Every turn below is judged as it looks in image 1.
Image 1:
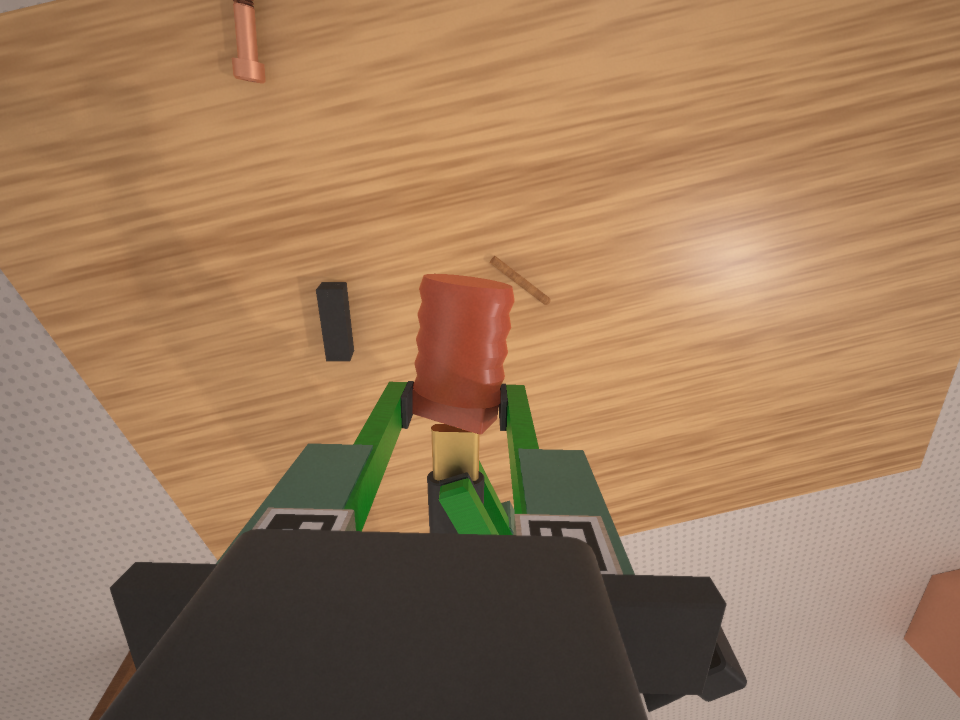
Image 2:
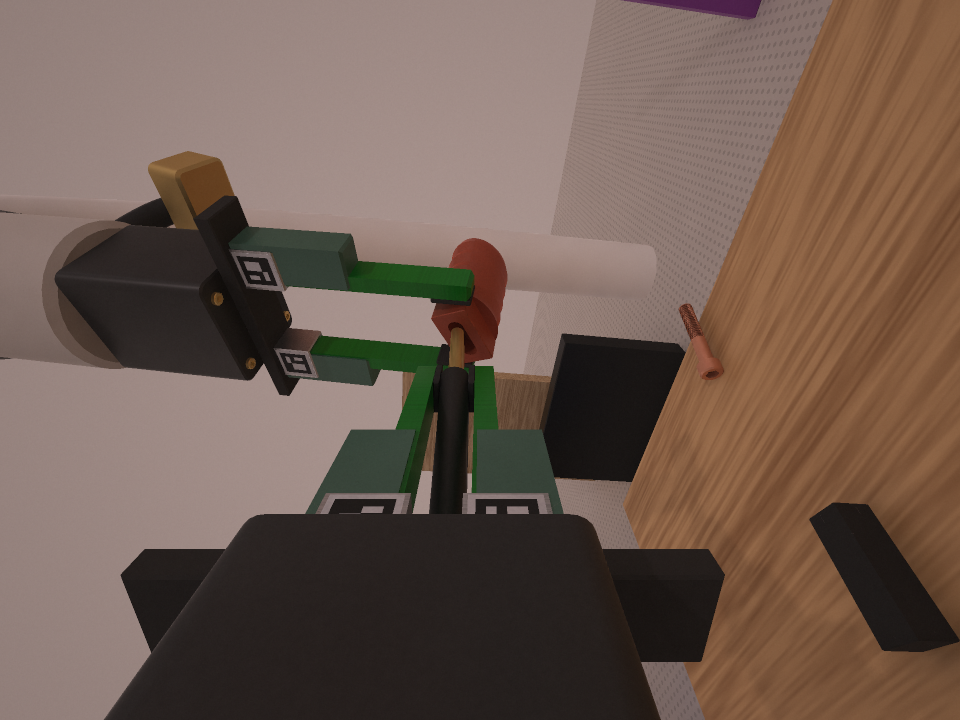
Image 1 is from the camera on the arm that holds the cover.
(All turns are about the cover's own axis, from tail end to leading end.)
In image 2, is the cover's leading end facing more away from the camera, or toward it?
toward

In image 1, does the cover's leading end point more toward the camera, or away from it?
away

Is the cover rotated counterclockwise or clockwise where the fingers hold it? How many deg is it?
23.2 degrees clockwise
